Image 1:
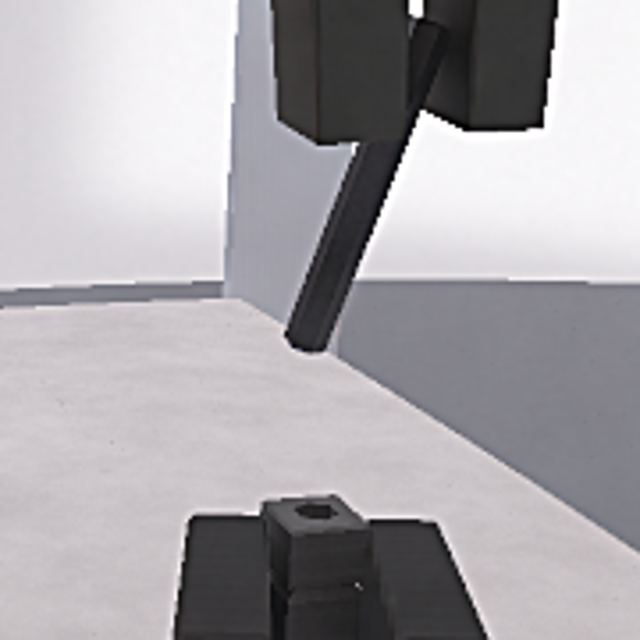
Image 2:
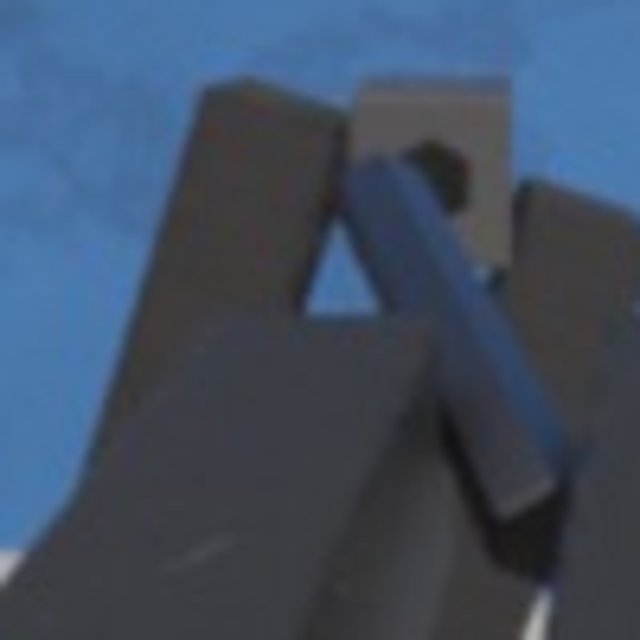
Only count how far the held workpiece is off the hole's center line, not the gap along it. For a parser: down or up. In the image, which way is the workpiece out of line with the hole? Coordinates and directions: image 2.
up
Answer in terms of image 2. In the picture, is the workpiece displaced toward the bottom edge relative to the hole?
No
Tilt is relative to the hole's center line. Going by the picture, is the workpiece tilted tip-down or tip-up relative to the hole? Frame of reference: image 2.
tip-up
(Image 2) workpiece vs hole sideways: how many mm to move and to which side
2.1 mm, right
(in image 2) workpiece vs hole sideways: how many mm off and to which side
2.1 mm, left
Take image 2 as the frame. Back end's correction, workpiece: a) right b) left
b
